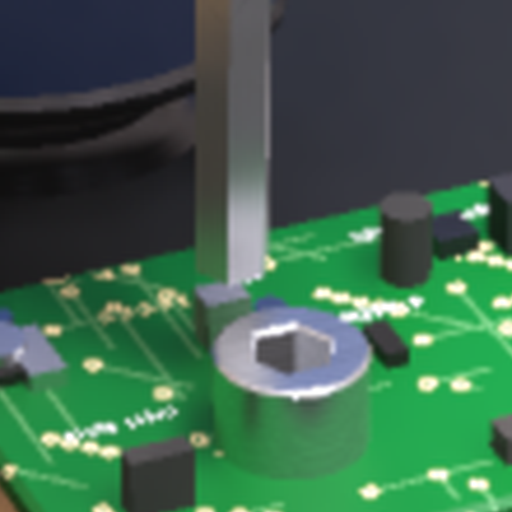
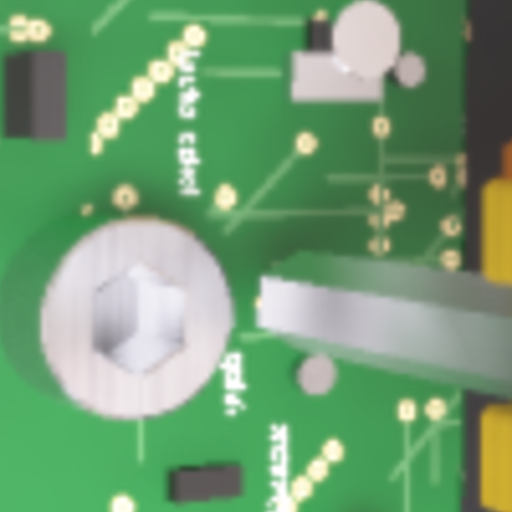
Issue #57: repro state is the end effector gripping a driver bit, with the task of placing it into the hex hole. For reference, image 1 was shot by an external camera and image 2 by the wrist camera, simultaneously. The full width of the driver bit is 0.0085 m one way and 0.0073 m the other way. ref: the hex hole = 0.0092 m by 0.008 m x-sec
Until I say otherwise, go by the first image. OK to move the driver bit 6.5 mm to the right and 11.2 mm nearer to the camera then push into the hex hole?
Not yet. Tilt the driver bit's back end 4 degrees further from the camera, pivoting on its tip. Then make that move, and guide it straight in.
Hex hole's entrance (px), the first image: [291, 348]
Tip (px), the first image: [231, 265]
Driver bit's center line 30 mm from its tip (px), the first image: [233, 31]
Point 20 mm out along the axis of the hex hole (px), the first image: [291, 188]
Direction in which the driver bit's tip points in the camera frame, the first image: [-0.07, 0.70, 0.71]
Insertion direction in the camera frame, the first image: [-0.05, 0.74, 0.67]
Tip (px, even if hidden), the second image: [297, 299]
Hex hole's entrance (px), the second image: [141, 319]
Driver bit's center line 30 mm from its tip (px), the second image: [464, 330]
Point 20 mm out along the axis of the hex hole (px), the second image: [247, 343]
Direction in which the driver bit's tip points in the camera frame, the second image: [-0.52, -0.01, 0.85]
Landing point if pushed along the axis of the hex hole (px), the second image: [280, 296]
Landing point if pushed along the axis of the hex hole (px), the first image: [231, 291]
